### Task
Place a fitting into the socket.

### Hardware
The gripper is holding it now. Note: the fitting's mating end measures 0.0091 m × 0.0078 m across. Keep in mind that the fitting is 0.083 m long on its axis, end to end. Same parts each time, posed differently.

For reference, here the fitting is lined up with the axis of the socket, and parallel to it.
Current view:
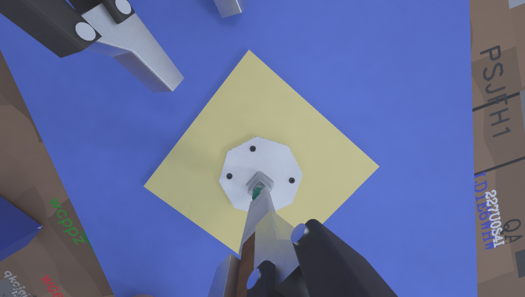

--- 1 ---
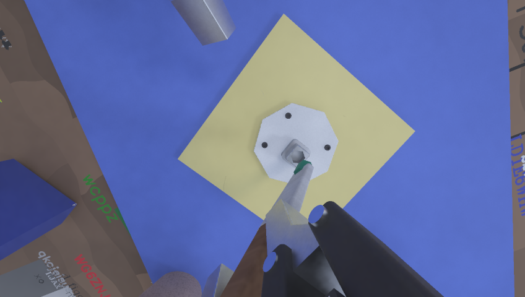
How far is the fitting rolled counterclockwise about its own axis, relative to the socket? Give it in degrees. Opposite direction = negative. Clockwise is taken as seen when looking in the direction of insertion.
-2

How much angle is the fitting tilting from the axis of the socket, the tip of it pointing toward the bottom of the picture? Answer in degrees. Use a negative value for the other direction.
-18

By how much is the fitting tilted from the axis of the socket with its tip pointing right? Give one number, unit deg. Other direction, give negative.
26
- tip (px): [305, 166]
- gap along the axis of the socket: 14.3 mm

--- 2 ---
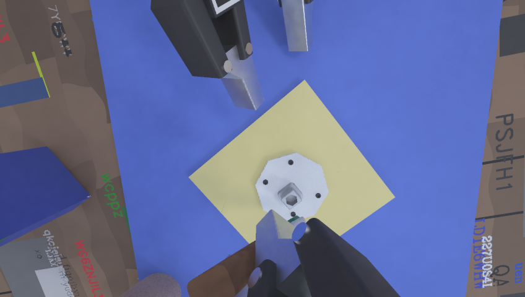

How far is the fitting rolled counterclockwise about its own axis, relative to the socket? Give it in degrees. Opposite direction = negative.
-5

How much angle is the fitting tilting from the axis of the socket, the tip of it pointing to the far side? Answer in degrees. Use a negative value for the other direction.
22

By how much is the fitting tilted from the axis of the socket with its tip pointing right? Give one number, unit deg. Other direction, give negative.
18
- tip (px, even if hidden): [297, 222]
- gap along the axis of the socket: 28.8 mm

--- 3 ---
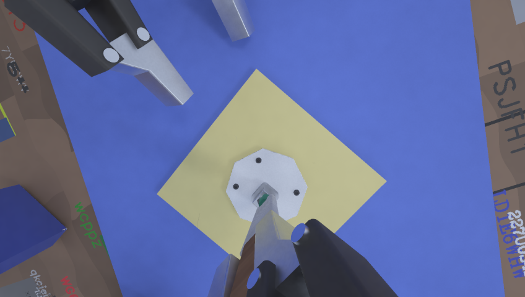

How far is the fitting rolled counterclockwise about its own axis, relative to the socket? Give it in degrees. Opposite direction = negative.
0

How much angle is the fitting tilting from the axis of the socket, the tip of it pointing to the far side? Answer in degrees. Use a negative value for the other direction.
0

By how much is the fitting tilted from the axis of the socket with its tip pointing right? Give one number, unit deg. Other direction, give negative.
0
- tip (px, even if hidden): [266, 200]
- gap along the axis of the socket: 5.3 mm
